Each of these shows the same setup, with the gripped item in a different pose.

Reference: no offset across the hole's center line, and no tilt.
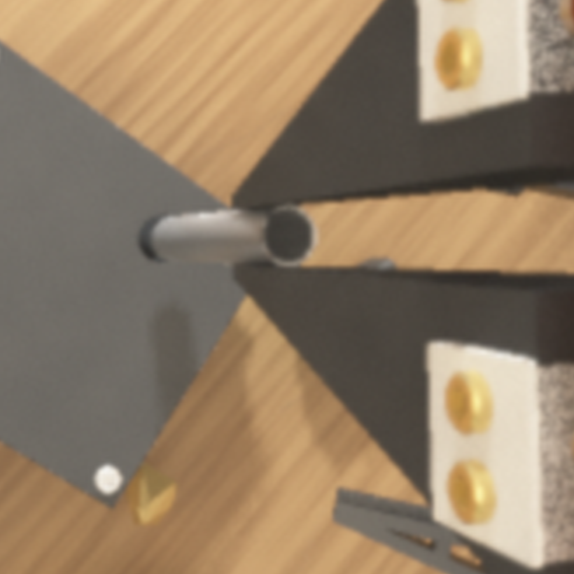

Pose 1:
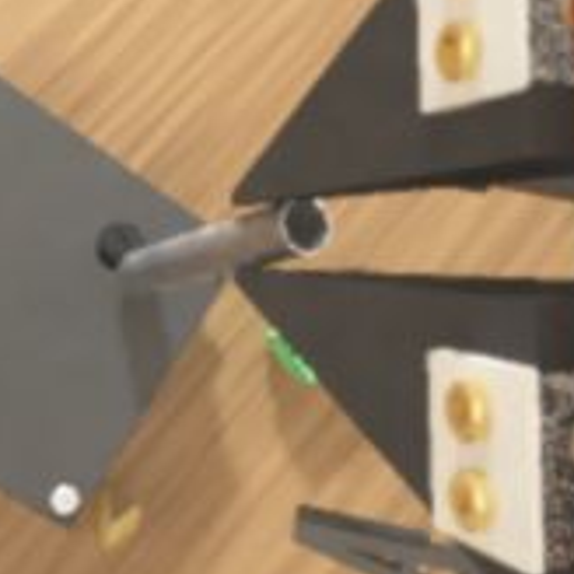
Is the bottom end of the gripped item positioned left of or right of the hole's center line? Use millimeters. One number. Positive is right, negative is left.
3.4

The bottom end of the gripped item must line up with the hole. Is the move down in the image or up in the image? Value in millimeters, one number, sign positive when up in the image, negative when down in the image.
6.4

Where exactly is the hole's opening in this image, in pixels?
[120, 247]

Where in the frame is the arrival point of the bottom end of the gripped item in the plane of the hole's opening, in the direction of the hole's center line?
[134, 274]

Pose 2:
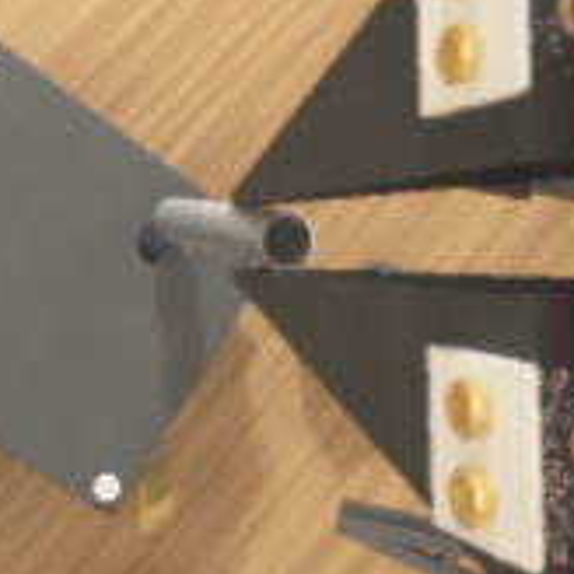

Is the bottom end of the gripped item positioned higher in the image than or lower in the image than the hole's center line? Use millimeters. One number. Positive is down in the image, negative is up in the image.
-5.3

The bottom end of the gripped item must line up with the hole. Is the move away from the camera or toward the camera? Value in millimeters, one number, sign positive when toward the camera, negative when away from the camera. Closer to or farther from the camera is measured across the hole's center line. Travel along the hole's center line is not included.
1.9

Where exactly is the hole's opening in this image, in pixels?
[161, 243]

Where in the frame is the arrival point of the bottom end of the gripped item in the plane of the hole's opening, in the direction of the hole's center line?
[168, 220]

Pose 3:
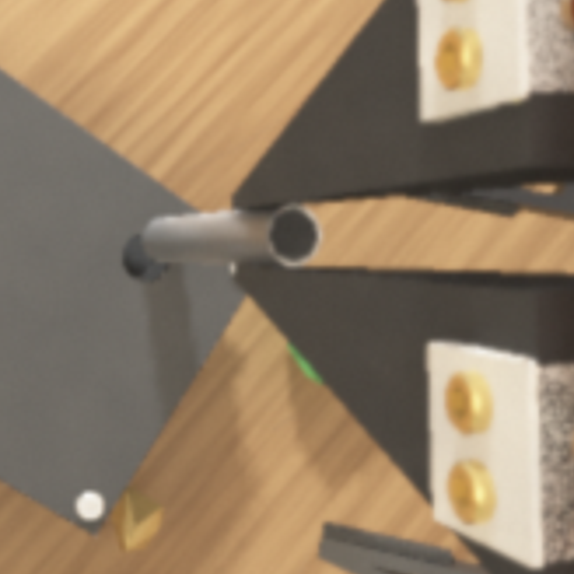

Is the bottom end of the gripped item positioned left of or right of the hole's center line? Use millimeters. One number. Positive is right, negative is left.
3.2

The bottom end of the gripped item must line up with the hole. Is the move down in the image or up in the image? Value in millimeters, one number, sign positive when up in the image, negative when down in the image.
-4.1

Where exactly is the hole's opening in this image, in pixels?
[146, 257]

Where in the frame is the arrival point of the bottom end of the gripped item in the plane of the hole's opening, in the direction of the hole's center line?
[159, 240]

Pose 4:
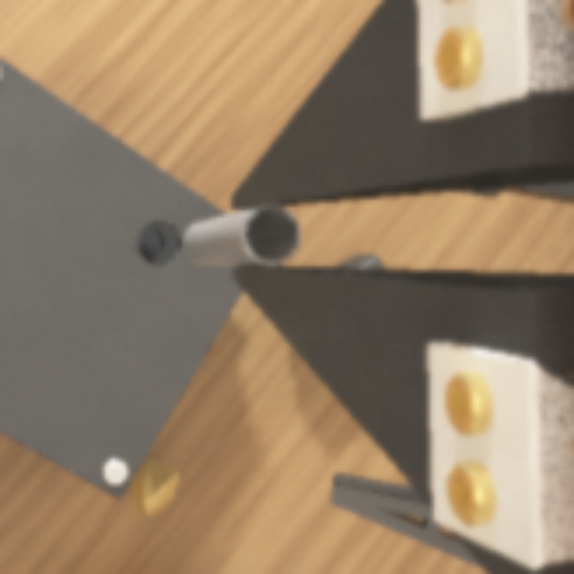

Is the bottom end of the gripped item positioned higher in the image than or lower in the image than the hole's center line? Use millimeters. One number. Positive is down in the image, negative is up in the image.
0.3

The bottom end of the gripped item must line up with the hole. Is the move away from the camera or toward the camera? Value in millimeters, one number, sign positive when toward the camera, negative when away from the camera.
3.9

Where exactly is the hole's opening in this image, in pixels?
[159, 243]

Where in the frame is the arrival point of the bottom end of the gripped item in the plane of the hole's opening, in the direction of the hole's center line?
[174, 244]

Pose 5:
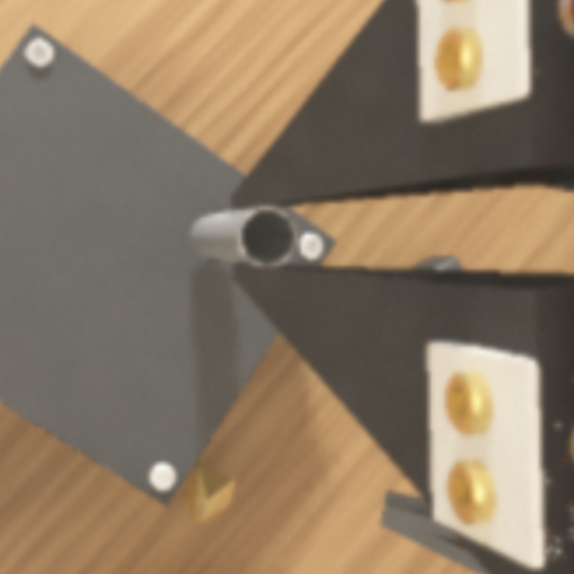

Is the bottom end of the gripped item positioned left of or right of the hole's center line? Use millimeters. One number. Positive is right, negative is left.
-2.5

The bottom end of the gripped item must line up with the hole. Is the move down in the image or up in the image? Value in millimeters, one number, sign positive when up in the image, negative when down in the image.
0.1

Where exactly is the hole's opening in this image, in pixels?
[216, 236]

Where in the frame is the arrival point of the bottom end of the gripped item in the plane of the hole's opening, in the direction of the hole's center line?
[207, 236]

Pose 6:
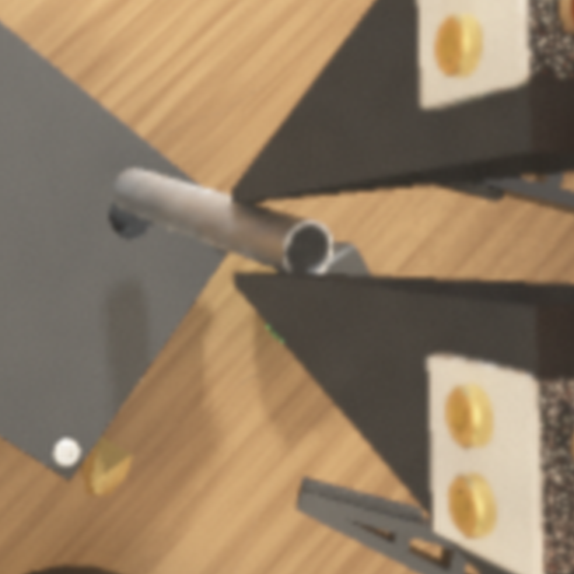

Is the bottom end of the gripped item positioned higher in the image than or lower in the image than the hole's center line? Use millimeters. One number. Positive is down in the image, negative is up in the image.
-5.9

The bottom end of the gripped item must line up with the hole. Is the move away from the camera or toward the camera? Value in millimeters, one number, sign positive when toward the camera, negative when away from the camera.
-4.1

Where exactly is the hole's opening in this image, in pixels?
[132, 215]

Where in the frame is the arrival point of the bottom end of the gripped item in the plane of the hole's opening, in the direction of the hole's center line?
[118, 190]

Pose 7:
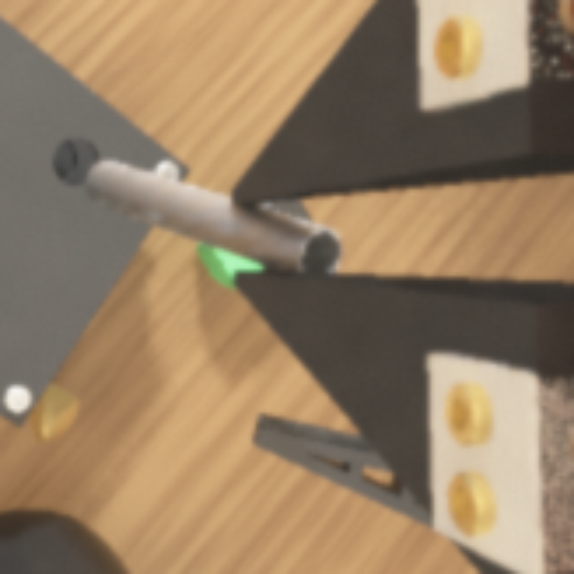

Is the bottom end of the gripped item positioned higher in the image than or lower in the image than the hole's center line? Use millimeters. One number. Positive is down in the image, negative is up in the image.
4.2

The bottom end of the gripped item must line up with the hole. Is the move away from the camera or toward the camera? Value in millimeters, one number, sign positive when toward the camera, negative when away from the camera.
0.5

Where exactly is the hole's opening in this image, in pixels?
[76, 161]

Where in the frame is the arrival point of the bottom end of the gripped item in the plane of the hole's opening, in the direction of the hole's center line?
[76, 179]
